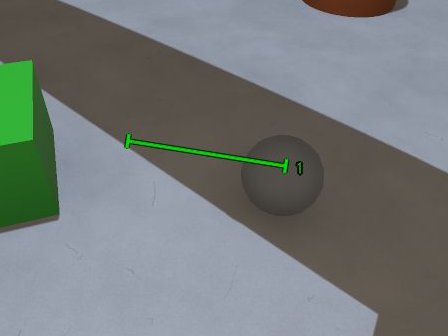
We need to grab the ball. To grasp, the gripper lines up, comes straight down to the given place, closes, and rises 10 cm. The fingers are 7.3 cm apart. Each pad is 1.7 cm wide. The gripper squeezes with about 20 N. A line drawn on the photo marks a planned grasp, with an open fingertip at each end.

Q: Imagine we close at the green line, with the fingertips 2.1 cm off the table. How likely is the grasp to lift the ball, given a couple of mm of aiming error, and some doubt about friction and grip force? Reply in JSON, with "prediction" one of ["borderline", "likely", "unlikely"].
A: {"prediction": "unlikely"}
